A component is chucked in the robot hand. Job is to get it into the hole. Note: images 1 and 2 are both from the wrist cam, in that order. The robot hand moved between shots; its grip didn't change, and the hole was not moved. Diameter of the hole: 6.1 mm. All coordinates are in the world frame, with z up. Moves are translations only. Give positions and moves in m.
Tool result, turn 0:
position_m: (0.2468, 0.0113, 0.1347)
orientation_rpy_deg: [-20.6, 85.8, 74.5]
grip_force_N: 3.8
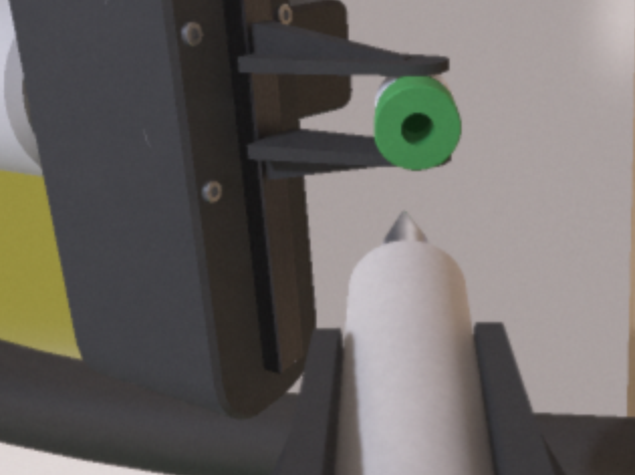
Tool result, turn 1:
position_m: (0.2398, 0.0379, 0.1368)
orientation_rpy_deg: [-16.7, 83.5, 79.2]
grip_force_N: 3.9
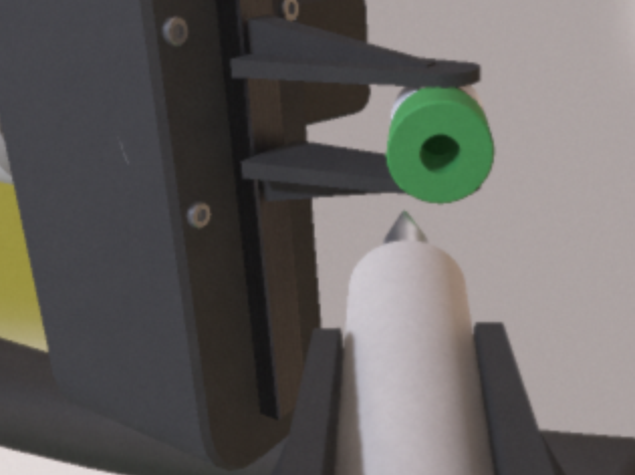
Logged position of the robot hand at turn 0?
(0.2468, 0.0113, 0.1347)
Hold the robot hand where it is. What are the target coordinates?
(0.2398, 0.0379, 0.1368)
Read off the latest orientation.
[-16.7, 83.5, 79.2]
